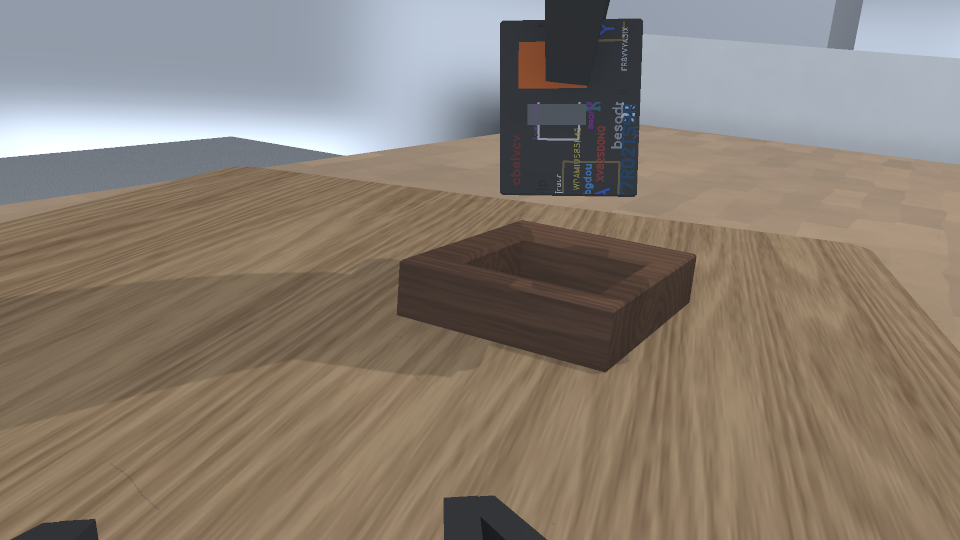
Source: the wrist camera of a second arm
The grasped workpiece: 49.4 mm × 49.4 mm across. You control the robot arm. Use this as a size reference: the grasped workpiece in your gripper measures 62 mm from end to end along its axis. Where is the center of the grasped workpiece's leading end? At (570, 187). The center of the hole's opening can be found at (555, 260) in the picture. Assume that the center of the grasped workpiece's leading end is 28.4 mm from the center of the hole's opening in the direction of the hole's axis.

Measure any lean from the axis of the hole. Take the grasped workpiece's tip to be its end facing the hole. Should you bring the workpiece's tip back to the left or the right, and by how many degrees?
The left, 5°
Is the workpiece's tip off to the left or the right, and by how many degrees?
The right, 5°
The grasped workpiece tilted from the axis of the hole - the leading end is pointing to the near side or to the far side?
Near side
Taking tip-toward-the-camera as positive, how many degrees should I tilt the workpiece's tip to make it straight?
-2 degrees
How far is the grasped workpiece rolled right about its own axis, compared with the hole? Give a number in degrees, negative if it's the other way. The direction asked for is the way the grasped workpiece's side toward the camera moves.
+21
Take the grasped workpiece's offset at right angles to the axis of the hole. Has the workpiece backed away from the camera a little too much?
Yes
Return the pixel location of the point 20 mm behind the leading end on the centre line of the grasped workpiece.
(571, 135)
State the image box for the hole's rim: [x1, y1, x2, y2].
[457, 236, 647, 292]
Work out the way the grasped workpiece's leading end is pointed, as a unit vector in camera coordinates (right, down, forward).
[0.01, 0.97, 0.23]
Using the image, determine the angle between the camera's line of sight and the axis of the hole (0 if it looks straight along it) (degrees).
75
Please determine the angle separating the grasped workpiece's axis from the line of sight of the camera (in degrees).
82
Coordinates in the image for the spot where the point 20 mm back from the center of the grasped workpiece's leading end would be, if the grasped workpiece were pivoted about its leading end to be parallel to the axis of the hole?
(576, 136)
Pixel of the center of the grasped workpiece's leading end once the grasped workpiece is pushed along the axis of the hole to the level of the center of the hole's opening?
(562, 257)
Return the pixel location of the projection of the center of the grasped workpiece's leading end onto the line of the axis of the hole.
(563, 189)
